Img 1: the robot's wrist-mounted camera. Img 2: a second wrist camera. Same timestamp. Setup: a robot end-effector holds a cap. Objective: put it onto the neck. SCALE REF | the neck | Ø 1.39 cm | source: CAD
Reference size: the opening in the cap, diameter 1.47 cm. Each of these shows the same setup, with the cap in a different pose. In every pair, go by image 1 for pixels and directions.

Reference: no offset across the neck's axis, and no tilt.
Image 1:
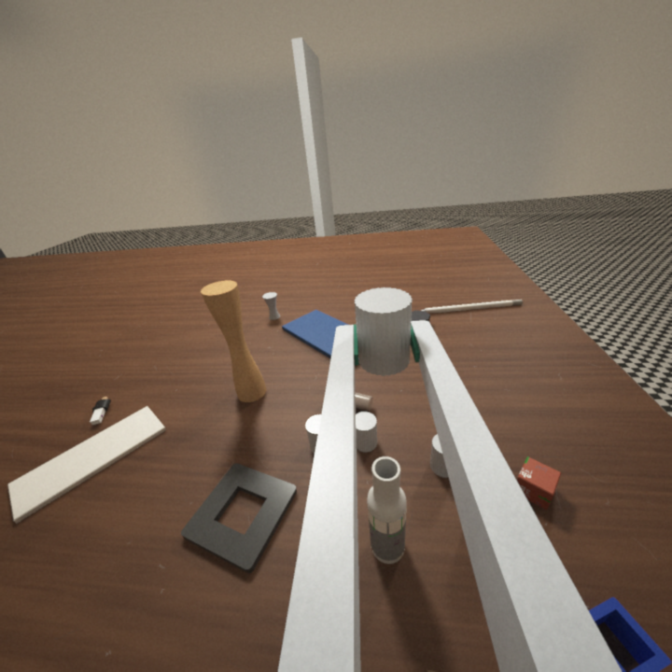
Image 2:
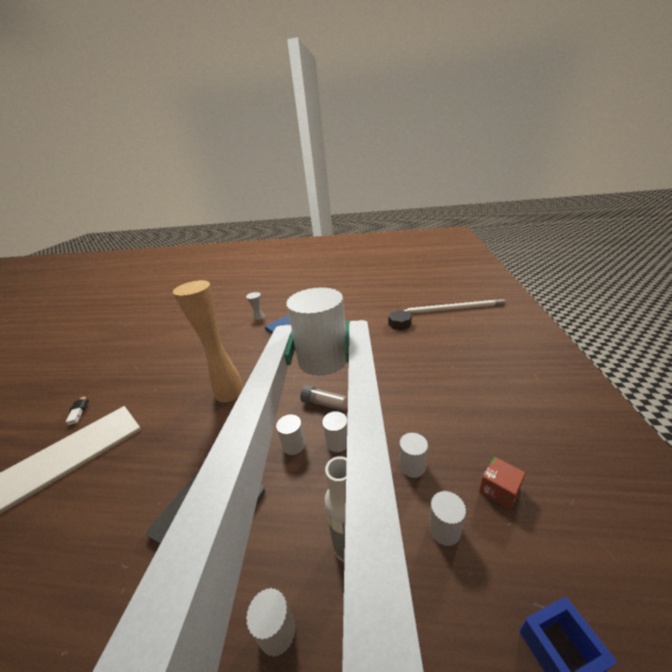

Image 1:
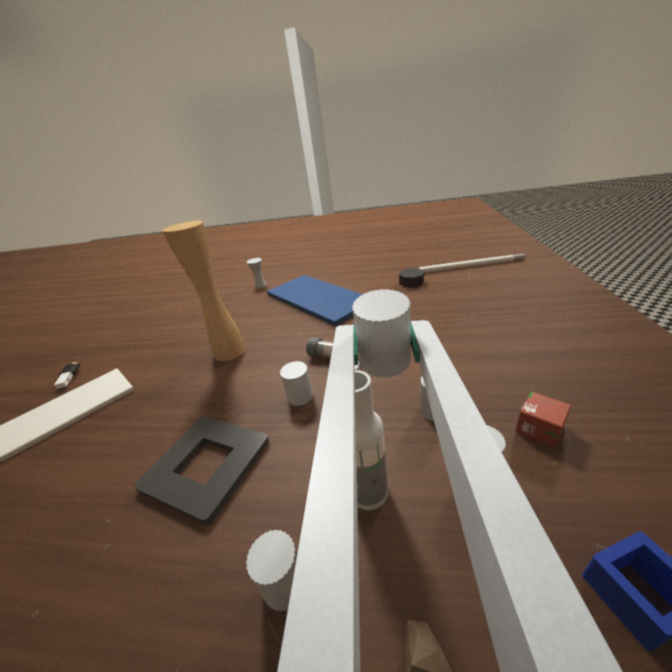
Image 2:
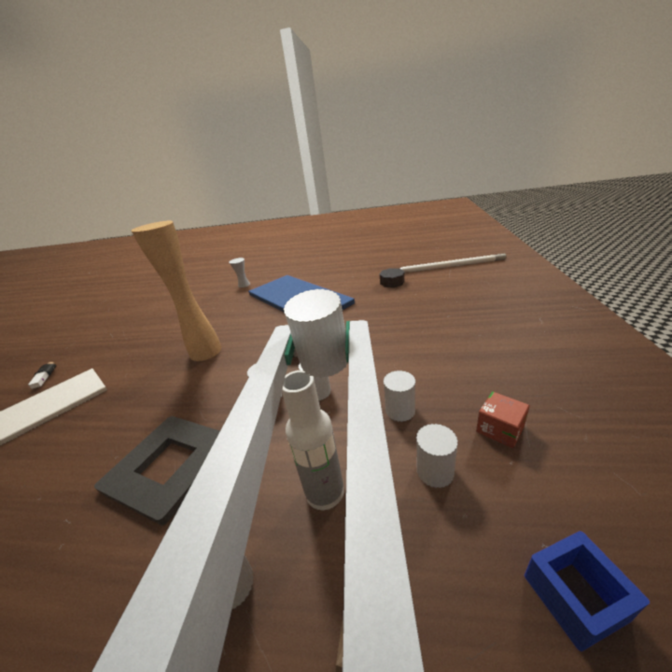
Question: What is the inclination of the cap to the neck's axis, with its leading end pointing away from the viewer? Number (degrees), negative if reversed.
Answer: +6

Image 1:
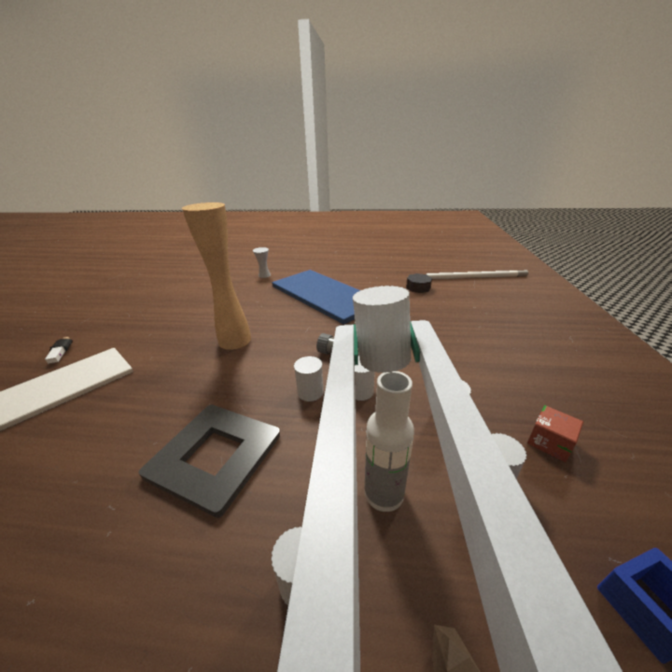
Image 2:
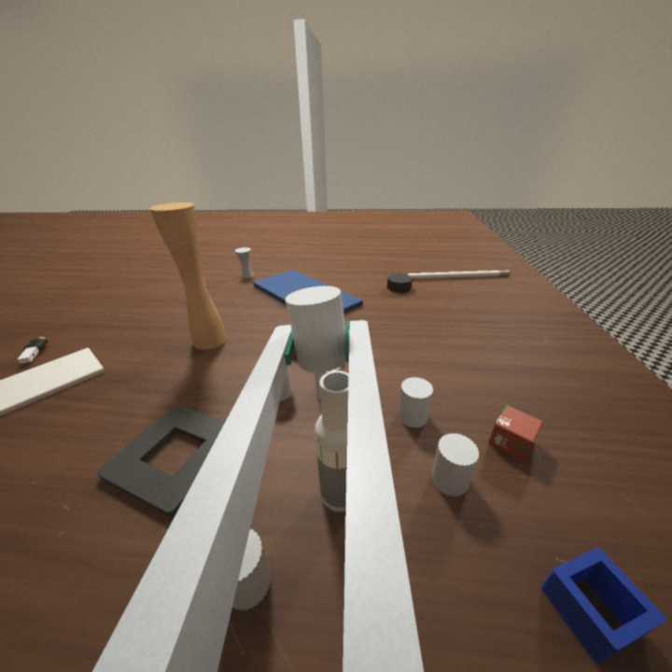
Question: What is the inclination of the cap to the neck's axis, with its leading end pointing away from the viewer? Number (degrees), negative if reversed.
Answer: -6

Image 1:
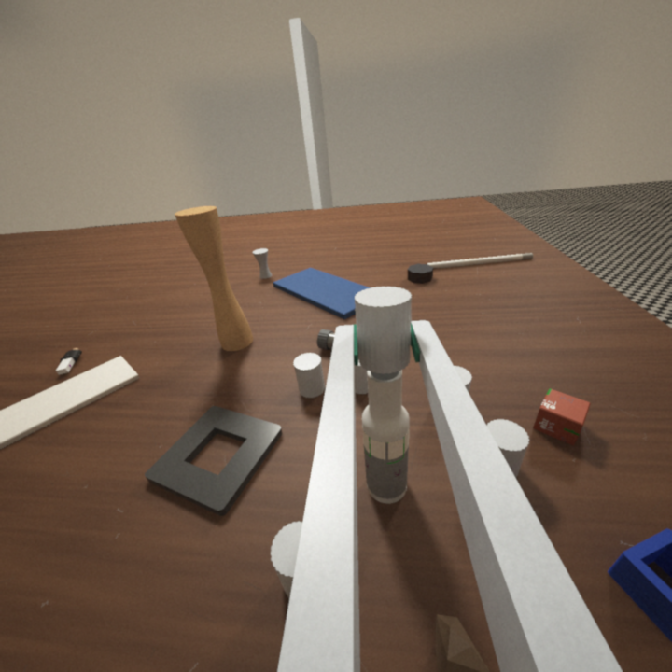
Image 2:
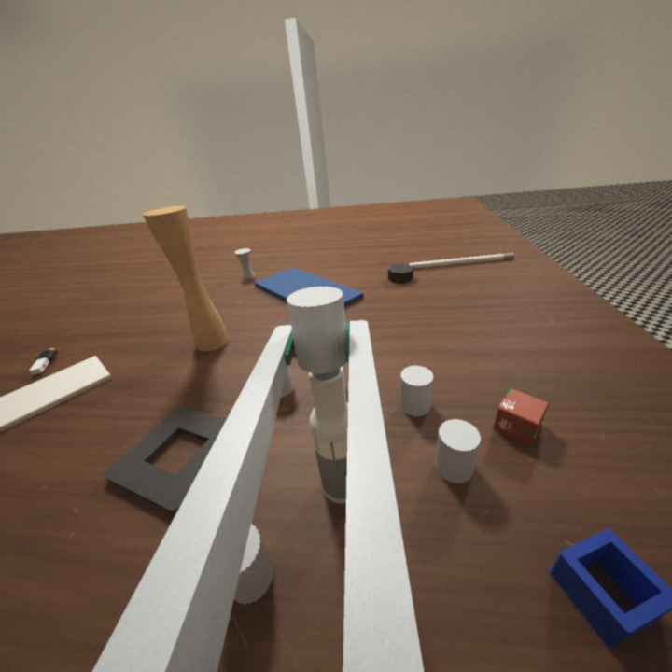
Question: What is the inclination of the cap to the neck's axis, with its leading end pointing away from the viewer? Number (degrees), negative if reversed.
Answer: -5

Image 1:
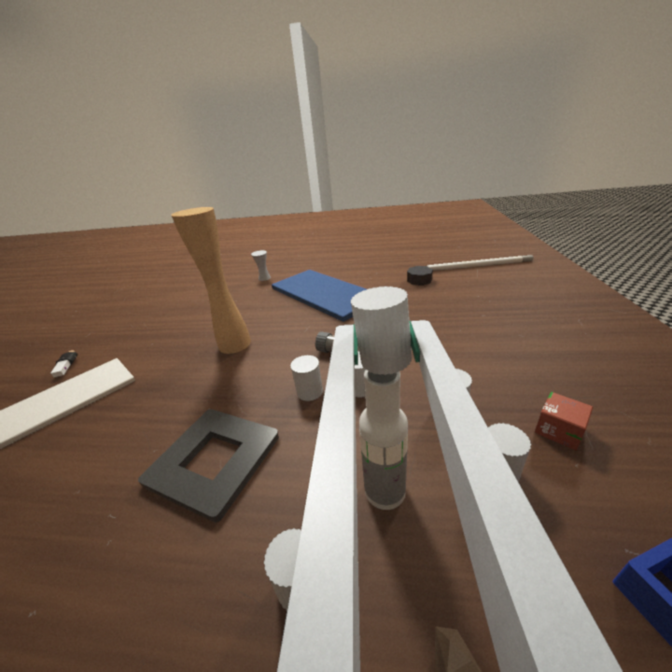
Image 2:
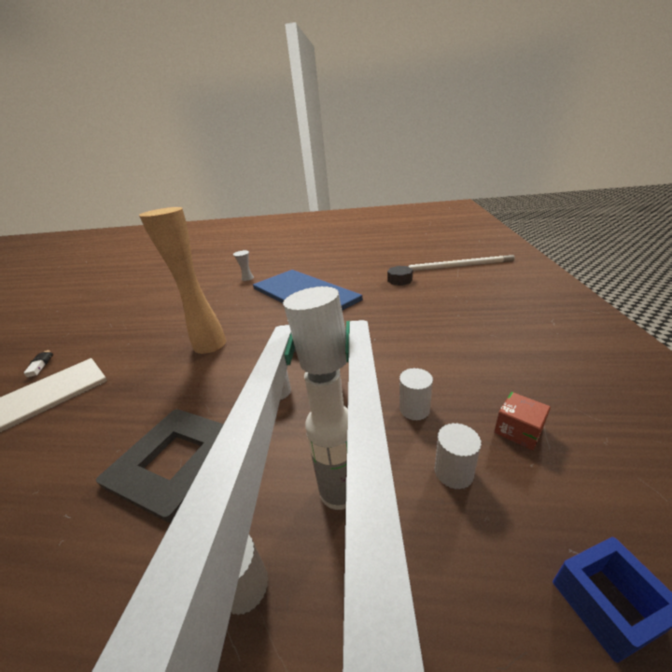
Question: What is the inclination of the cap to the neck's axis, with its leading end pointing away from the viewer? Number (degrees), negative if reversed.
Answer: -3

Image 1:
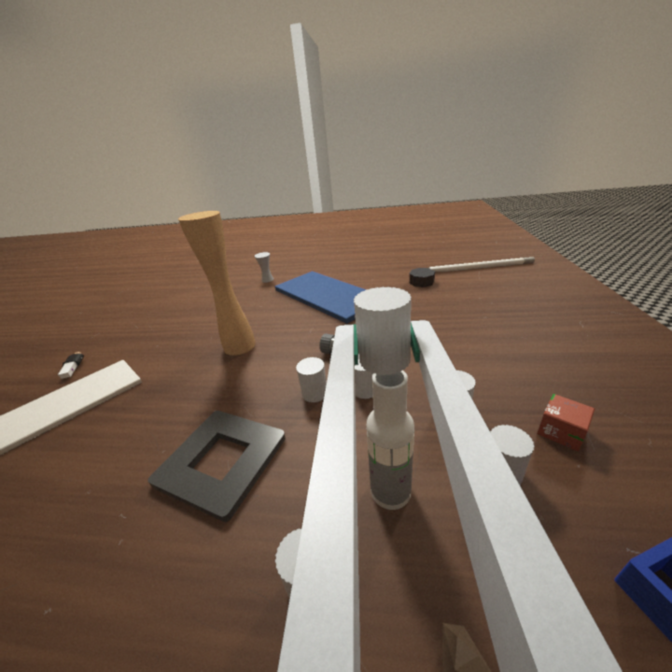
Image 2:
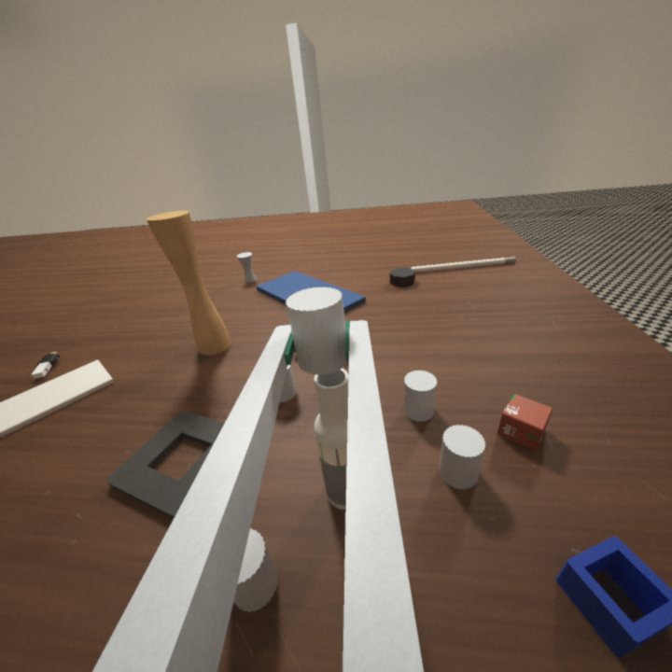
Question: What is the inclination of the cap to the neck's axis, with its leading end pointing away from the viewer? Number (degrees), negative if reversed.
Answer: -2
